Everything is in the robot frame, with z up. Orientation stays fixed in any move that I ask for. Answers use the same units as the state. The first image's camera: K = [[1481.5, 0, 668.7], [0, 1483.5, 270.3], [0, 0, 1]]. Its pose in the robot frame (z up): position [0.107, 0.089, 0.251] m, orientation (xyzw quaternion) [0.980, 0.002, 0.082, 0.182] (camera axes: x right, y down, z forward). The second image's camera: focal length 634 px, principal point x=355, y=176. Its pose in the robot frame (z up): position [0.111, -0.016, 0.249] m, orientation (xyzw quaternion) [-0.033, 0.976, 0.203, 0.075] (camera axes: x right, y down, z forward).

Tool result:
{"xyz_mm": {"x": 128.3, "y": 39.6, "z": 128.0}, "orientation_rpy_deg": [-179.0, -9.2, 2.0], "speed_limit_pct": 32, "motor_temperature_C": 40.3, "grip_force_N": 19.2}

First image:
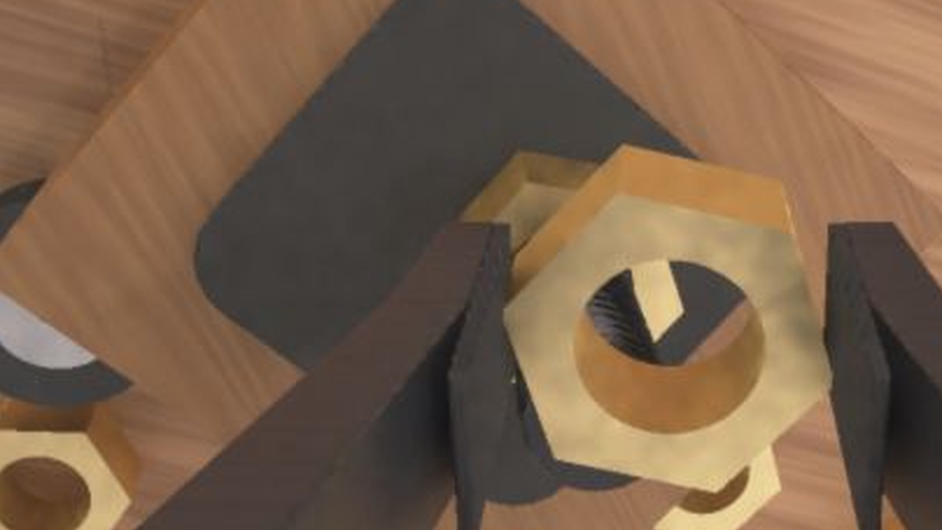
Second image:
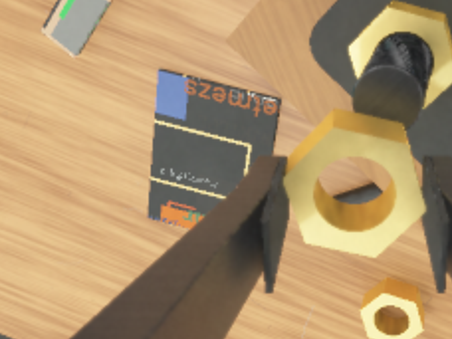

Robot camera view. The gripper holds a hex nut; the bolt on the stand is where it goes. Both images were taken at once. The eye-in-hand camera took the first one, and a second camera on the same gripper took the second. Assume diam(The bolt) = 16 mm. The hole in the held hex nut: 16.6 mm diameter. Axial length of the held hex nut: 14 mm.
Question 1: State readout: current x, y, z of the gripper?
{"x": 128.3, "y": 39.6, "z": 128.0}

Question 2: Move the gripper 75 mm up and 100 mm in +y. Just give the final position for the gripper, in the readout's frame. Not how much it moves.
{"x": 128.3, "y": 139.6, "z": 203.0}

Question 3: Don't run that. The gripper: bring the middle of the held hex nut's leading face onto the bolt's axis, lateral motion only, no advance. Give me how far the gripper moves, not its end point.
{"x": -5.9, "y": -15.4, "z": 0.0}
